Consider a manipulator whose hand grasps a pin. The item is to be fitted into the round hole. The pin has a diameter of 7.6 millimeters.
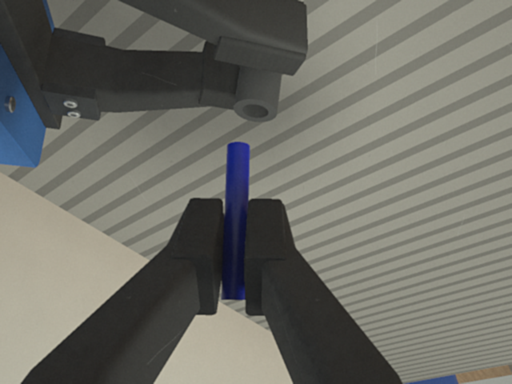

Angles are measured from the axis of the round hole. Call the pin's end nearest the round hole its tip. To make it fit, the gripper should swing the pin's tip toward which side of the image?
Right

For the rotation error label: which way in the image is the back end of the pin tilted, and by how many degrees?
Right, 7°

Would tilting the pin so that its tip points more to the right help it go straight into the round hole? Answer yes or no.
yes

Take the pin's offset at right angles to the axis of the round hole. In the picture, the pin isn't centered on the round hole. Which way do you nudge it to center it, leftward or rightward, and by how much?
Rightward, 3.8 mm

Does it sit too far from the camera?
Yes.
